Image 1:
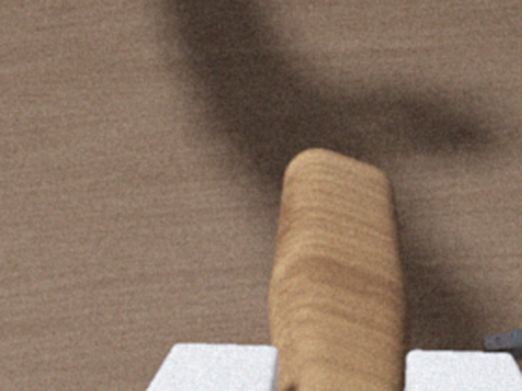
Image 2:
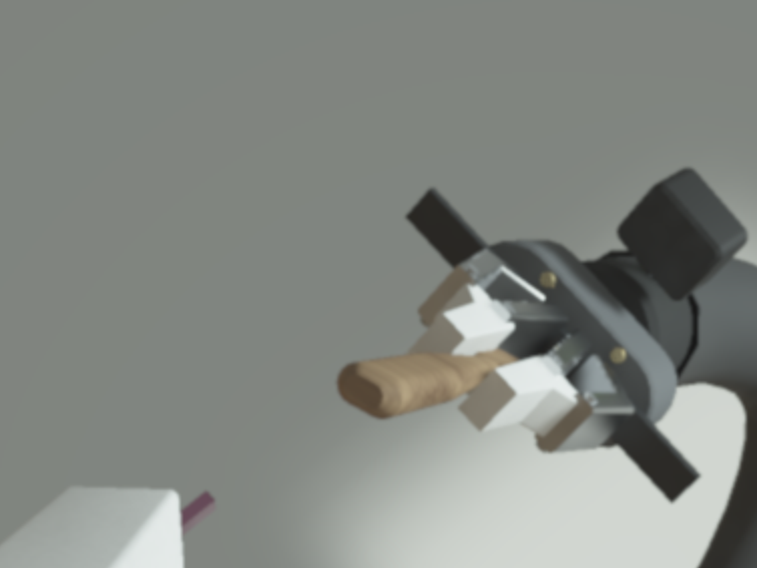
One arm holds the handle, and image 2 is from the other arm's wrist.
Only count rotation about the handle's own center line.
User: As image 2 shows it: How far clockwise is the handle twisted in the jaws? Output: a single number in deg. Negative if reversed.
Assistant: -18.5
